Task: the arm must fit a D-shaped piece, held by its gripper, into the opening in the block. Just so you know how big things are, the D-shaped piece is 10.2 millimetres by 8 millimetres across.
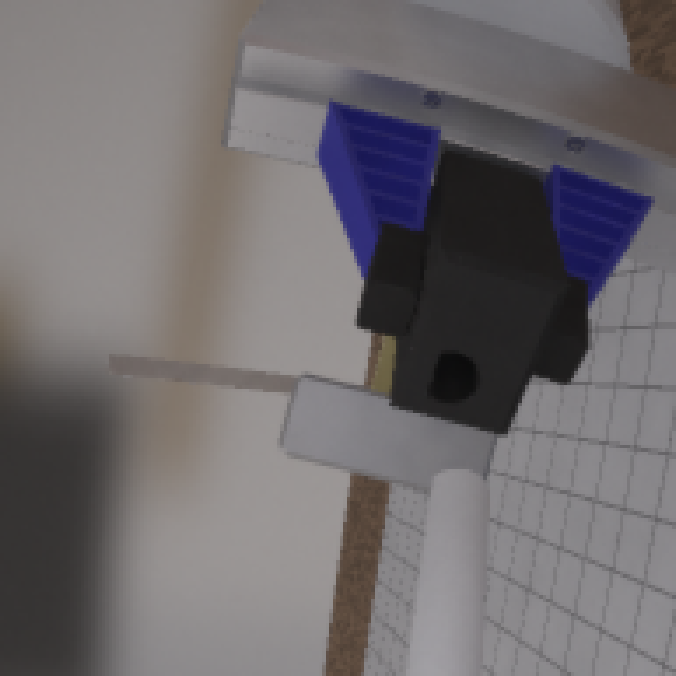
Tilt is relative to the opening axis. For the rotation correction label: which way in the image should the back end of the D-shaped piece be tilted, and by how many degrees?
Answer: Right, 3°

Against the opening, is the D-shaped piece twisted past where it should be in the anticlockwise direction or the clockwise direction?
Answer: anticlockwise

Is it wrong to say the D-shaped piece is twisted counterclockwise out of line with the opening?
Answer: No

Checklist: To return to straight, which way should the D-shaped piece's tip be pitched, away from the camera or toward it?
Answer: The tip should be pitched 3° toward the camera.

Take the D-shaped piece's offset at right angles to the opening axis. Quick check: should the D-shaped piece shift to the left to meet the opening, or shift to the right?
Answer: It should shift to the left.

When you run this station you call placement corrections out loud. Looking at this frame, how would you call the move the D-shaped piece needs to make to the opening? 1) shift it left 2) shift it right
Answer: 1

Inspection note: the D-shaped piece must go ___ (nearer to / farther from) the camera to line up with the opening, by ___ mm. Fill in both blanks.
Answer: Nearer to, 5.5 mm

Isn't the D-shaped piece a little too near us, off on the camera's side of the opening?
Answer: No
